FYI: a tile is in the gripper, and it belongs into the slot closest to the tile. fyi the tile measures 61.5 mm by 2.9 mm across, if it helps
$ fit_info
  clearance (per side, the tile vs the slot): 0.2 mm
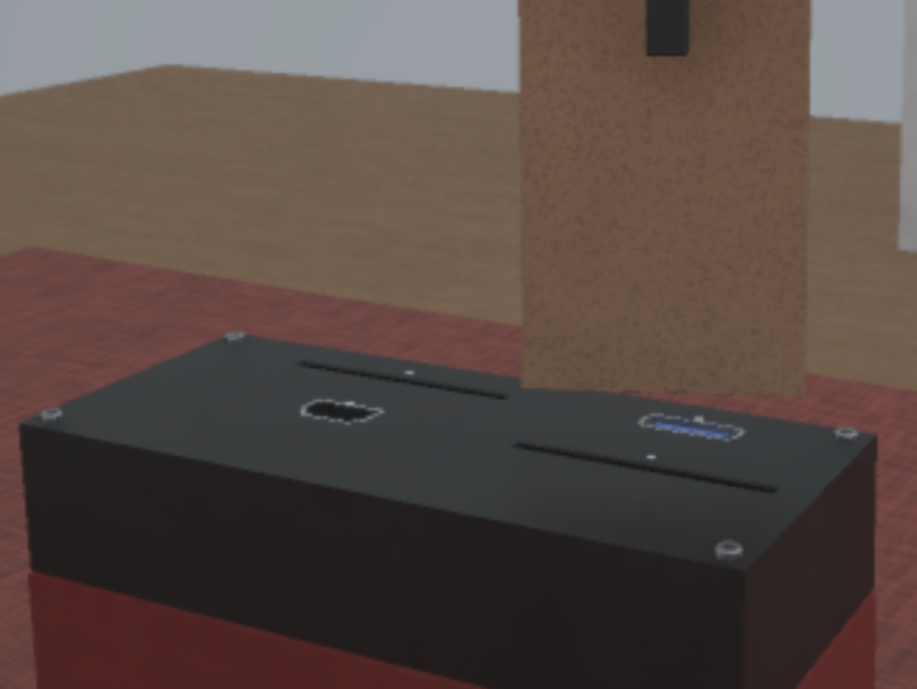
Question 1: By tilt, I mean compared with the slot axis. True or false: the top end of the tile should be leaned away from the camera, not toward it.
False

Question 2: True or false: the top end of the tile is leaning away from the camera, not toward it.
True

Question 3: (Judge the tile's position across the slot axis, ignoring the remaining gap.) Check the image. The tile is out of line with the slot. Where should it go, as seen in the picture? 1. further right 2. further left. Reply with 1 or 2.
2

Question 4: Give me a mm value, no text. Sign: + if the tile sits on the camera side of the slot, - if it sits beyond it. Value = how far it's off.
-3.8

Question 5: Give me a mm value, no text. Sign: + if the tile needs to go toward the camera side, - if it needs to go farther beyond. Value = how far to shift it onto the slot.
3.8
